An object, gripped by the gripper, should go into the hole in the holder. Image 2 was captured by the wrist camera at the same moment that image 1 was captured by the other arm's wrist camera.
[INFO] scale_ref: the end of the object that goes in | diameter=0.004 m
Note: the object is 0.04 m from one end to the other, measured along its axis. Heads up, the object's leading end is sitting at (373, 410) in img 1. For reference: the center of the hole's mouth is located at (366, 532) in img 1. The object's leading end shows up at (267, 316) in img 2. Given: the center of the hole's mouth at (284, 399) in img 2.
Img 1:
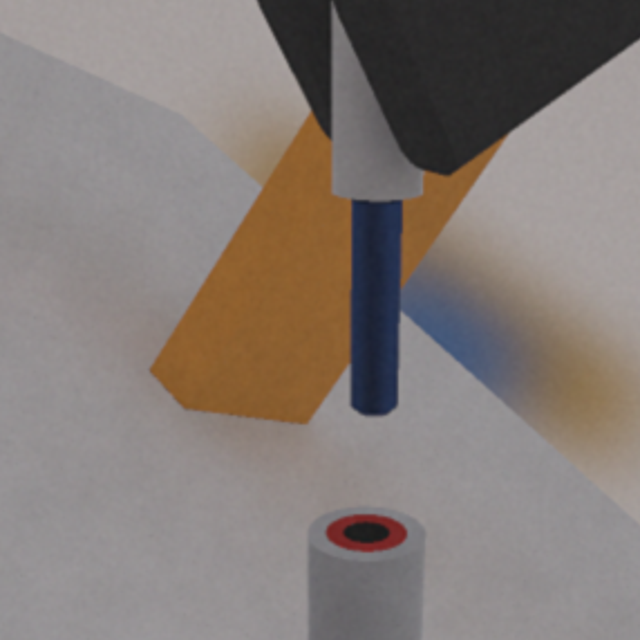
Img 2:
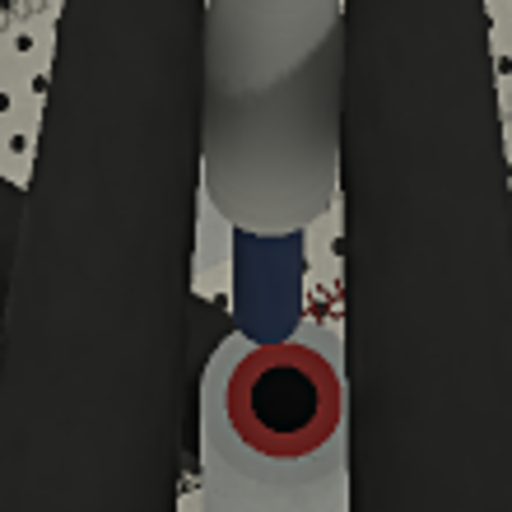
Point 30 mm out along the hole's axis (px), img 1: (371, 188)
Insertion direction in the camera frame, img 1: [0.00, 0.92, 0.40]
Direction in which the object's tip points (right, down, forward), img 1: [0.00, 0.92, 0.40]
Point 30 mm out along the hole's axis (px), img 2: (292, 173)
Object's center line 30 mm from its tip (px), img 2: (272, 58)
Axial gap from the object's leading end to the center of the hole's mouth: 11.9 mm
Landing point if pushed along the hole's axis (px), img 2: (265, 397)
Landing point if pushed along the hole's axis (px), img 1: (371, 538)
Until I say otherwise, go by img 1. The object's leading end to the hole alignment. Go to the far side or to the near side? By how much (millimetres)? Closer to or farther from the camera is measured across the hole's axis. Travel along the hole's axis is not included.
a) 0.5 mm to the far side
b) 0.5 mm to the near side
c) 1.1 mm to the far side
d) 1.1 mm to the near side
c
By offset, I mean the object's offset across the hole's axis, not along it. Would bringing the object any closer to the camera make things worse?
Yes
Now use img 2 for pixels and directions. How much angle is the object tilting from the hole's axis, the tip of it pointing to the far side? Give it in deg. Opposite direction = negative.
0
